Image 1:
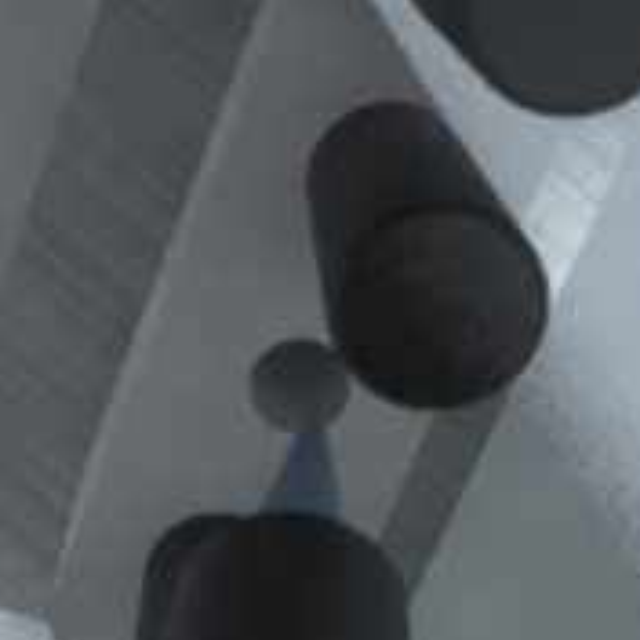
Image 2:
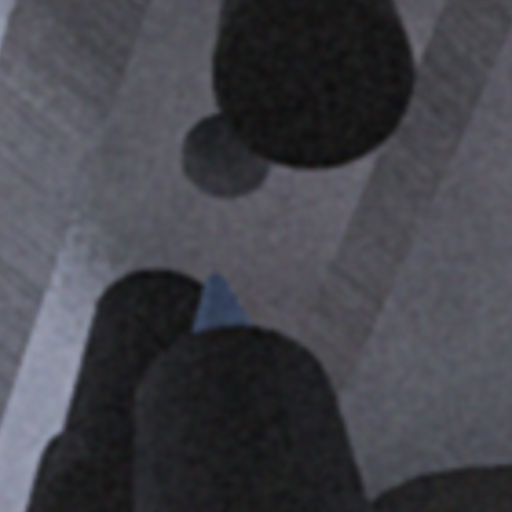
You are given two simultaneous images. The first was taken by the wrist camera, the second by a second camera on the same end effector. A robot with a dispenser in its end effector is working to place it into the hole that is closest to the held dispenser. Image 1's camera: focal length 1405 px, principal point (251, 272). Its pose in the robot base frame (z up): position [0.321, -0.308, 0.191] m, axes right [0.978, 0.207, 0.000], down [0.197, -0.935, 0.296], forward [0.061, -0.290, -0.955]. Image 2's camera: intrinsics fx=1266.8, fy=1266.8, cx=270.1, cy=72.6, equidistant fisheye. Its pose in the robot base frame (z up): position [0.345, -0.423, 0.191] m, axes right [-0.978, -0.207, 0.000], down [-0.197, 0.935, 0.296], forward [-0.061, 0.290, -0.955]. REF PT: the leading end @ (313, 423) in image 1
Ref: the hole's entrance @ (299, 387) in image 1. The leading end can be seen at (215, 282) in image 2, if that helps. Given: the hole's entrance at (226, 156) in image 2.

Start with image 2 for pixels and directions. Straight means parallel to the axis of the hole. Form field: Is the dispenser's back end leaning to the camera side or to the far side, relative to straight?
The back end leans 4.7° to the camera side.

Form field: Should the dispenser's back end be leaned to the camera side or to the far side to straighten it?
The back end should be leaned 4.7° to the far side.

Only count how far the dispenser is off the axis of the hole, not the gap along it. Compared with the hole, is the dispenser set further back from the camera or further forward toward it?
Further back

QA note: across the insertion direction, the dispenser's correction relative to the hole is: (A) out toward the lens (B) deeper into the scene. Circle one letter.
A

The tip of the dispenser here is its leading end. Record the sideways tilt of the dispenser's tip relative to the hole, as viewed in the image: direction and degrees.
Left, 5.1°
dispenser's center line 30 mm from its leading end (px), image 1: (292, 602)
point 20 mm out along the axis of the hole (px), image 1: (306, 461)
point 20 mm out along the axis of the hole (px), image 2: (220, 220)
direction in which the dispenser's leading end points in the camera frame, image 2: [-0.10, -0.23, 0.97]
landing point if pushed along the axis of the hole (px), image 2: (223, 198)
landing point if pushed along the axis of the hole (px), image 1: (304, 339)
